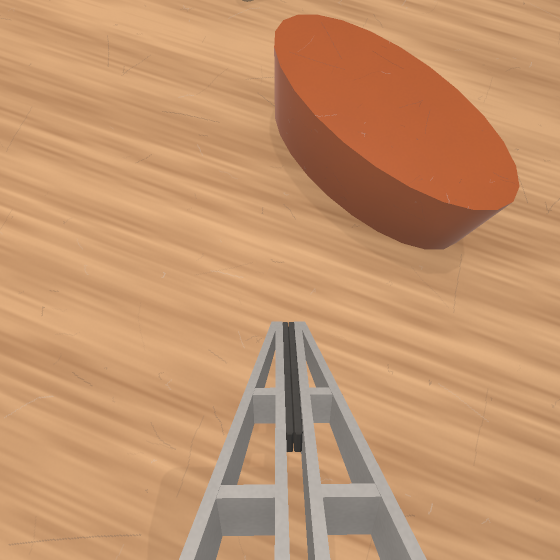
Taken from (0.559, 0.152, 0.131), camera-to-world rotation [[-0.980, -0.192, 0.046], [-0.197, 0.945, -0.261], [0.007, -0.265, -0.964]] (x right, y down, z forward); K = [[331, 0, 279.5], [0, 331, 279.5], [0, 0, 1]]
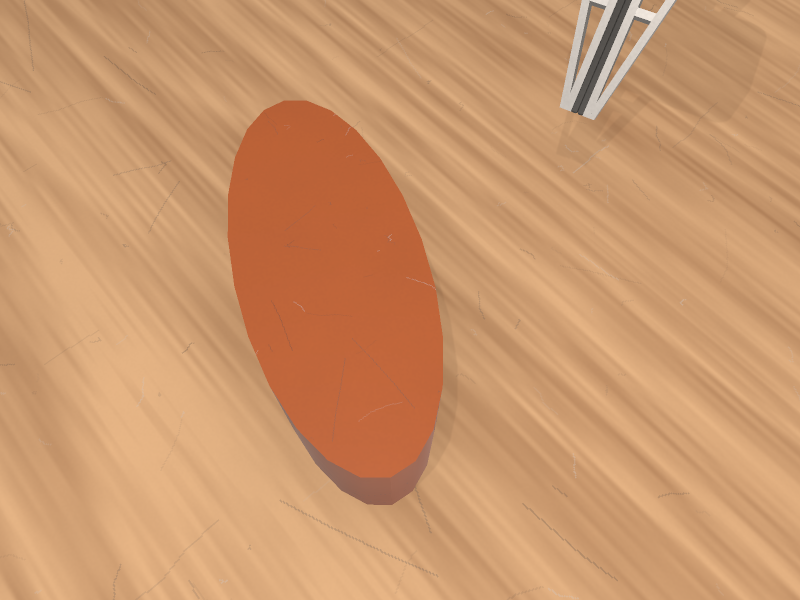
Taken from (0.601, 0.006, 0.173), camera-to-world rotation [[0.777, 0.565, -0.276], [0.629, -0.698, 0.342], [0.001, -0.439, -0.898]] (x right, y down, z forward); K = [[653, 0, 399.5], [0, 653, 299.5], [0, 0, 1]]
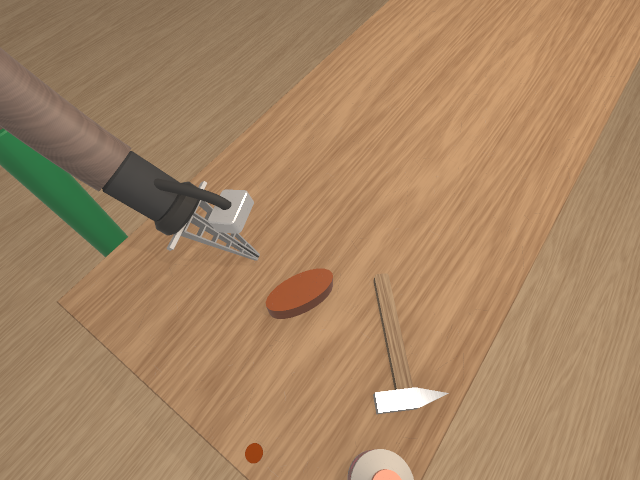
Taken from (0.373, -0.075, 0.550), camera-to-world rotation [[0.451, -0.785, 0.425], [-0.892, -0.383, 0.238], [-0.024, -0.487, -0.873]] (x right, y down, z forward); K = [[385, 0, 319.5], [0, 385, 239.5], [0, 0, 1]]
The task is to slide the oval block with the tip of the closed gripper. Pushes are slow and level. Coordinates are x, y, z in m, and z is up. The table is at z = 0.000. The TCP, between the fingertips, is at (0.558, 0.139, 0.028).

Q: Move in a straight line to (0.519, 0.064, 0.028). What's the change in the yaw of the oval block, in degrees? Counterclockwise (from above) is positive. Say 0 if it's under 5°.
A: 26

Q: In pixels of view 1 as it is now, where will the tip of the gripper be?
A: (434, 149)

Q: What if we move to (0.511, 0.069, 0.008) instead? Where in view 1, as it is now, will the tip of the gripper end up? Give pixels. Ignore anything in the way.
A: (430, 193)

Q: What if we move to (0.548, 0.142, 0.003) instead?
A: (312, 351)

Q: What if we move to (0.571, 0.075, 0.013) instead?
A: (285, 173)
